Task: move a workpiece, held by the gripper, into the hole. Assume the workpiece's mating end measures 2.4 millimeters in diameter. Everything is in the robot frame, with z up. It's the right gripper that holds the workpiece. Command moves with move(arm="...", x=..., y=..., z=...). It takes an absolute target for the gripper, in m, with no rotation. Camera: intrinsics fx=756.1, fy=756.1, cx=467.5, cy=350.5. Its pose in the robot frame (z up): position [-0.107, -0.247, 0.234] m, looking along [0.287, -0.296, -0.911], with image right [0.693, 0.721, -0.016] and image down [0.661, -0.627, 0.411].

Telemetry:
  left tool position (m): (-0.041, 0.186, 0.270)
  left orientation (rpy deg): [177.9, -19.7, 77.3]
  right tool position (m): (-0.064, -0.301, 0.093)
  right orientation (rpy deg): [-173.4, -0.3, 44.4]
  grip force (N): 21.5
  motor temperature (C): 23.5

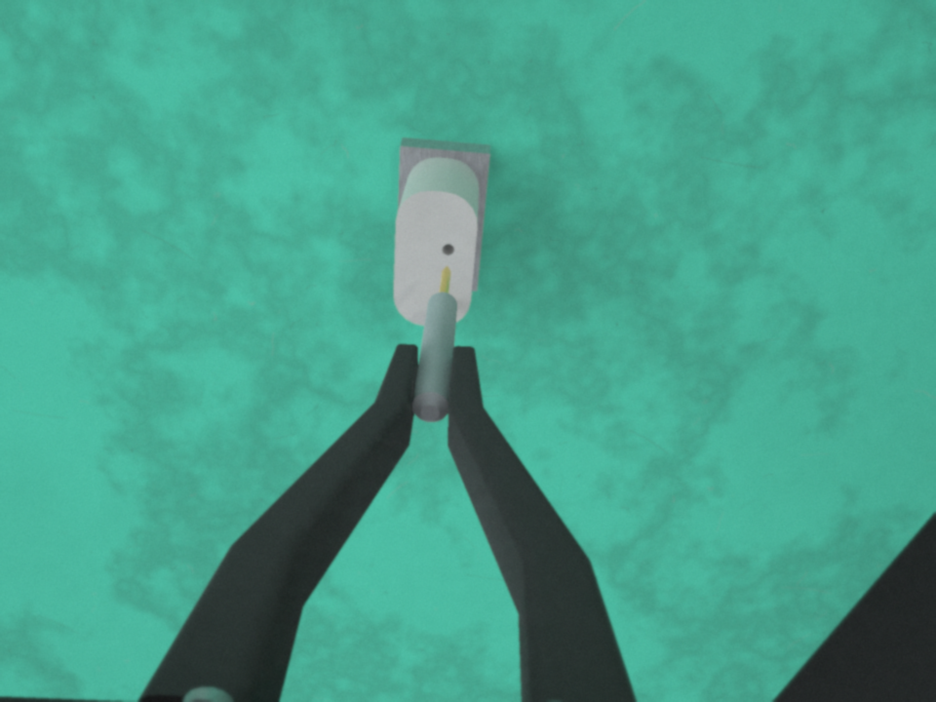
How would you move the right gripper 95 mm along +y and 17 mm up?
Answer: move(arm="right", x=-0.064, y=-0.206, z=0.110)
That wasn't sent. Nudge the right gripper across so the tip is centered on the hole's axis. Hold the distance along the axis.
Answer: move(arm="right", x=-0.064, y=-0.301, z=0.093)
